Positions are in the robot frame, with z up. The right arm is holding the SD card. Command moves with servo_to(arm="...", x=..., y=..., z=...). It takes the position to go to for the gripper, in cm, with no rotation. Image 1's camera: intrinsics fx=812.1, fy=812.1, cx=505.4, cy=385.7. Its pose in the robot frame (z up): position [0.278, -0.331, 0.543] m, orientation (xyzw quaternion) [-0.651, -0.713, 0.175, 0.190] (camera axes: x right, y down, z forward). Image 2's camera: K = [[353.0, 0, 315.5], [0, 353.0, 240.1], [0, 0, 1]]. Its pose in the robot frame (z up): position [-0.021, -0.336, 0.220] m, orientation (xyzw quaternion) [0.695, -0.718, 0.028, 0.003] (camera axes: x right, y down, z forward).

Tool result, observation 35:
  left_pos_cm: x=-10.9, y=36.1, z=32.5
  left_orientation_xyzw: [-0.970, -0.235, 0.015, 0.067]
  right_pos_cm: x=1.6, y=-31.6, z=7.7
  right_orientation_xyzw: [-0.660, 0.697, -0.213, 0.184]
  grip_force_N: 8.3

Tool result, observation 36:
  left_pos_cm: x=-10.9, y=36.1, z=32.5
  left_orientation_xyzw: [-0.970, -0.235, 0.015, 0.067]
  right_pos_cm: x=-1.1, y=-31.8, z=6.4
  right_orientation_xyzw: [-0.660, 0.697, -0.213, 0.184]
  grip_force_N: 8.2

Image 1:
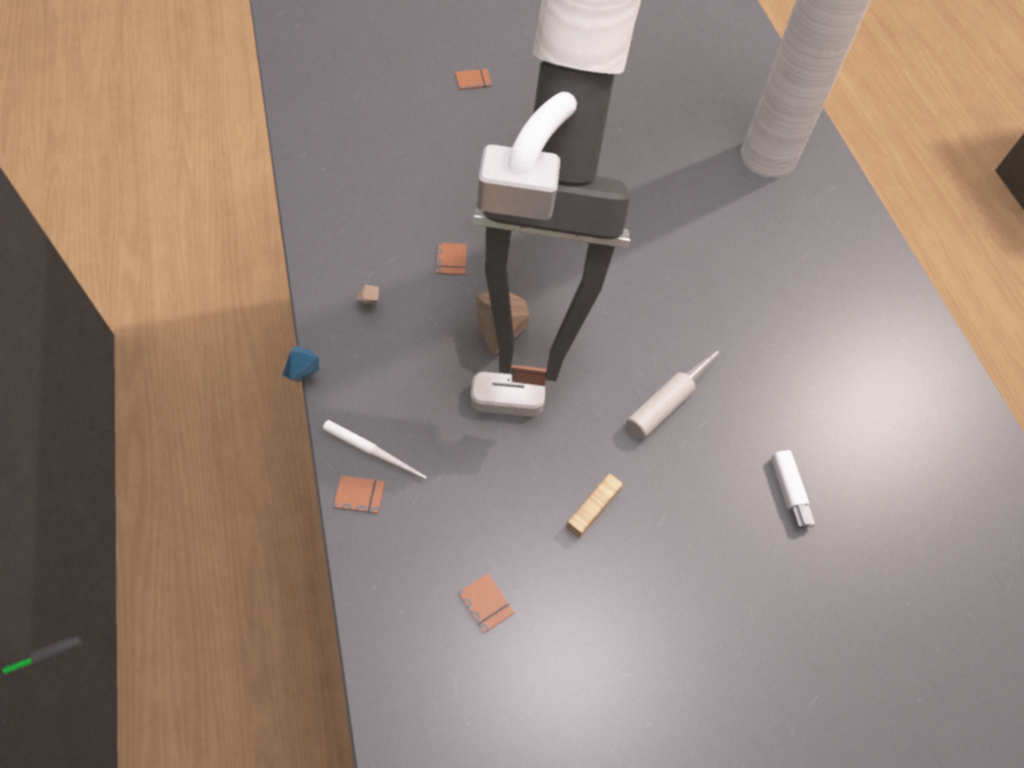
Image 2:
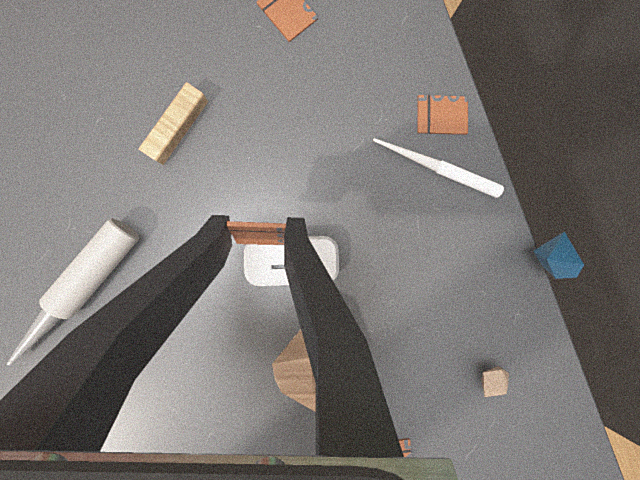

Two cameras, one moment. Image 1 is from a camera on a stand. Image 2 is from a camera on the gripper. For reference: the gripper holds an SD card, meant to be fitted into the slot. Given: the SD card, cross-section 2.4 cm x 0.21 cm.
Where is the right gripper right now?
x=-1.1, y=-31.8, z=6.4
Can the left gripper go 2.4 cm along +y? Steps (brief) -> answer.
Now at x=-10.9, y=36.1, z=32.5
Move by x=0.0, y=2.4, z=0.0
x: -10.9 + 0.0 = -10.9
y: 36.1 + 2.4 = 38.5
z: 32.5 + 0.0 = 32.5
=> servo_to(arm="left", x=-10.9, y=38.5, z=32.5)
